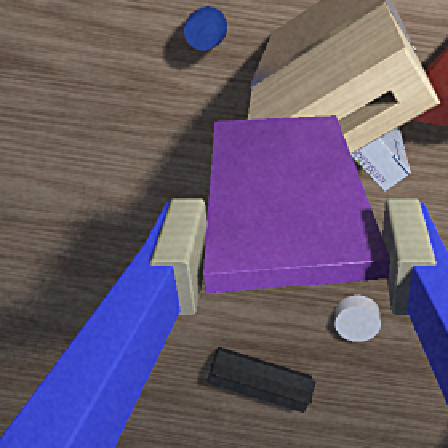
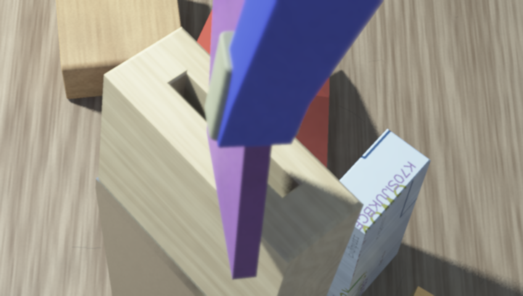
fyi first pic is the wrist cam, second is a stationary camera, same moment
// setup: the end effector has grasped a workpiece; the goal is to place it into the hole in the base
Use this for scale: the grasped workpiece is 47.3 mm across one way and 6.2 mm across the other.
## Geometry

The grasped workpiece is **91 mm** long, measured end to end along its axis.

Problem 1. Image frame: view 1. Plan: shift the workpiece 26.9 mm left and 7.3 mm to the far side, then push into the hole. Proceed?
Not yet. That move goes the wrong way. Tilt the workpiece's rear end 5° left and 3° to the far side, pivoting on its tip. Roll it 34° counterclockwise, as seen from its rear end. Move the workpiece 26.9 mm right and 7.3 mm to the far side. Then slide it straight in.
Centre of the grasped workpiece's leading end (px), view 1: [276, 125]
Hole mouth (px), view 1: [343, 127]
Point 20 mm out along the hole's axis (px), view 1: [347, 152]
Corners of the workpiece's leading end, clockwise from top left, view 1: [214, 121], [335, 115], [335, 129], [216, 135]
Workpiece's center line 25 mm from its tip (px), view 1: [280, 154]
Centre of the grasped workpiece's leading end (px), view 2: [230, 202]
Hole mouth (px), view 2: [233, 132]
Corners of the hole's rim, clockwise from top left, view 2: [169, 83], [187, 72], [300, 183], [282, 196]
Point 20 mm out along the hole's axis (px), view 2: [242, 91]
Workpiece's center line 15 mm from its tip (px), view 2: [233, 168]
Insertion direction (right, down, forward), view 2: [-0.14, 0.54, 0.83]
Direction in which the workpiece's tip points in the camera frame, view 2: [-0.07, 0.61, 0.79]
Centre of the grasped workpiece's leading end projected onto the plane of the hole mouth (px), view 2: [226, 218]
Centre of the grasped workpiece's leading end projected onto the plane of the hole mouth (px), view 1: [276, 115]
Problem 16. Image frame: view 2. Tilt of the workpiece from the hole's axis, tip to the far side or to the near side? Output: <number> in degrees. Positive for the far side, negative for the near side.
-4
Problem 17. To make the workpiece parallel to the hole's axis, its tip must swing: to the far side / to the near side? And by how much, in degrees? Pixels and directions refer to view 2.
4° to the far side
